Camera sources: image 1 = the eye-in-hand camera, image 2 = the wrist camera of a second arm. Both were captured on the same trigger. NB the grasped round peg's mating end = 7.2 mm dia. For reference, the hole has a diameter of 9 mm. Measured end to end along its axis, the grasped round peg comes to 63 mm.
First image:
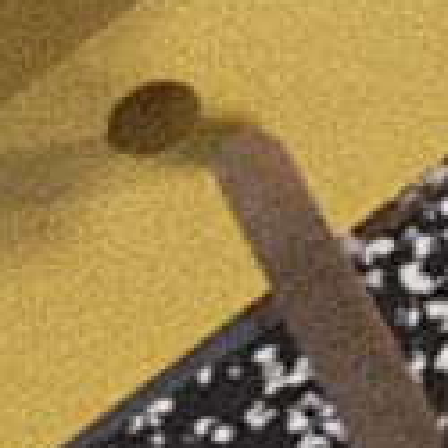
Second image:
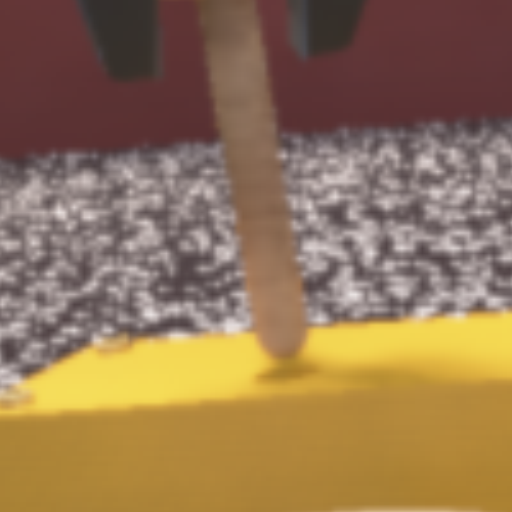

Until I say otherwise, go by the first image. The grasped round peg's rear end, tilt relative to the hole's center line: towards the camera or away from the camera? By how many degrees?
0 degrees

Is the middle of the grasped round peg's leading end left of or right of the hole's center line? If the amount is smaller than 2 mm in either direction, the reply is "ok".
Right

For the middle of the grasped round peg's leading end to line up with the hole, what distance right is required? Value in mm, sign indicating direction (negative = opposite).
-5.8

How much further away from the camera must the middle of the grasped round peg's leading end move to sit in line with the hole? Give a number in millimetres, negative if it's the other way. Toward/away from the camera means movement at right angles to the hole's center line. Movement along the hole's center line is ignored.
-8.1
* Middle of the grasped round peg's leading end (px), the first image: (239, 143)
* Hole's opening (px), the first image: (153, 118)
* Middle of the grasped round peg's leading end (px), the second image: (286, 357)
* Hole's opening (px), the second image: (286, 373)
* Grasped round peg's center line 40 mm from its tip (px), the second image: (236, 63)
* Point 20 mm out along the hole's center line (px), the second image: (261, 224)
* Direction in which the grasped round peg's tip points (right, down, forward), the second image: [0.10, 0.96, 0.24]
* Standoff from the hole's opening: 0.2 mm
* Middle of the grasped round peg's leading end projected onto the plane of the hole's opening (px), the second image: (286, 358)
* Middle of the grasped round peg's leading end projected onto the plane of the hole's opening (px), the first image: (238, 142)
